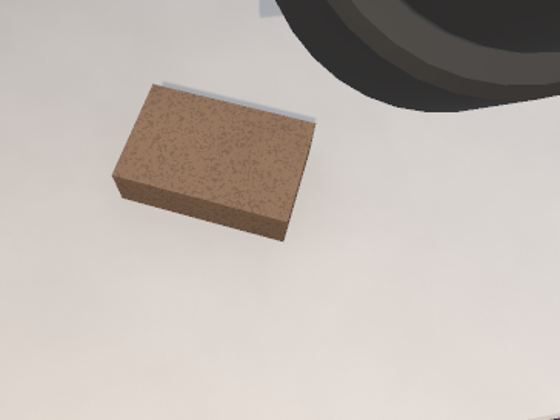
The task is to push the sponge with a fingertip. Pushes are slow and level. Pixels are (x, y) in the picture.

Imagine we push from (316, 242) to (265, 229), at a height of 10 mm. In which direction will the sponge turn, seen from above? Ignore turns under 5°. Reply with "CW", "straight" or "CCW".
CW
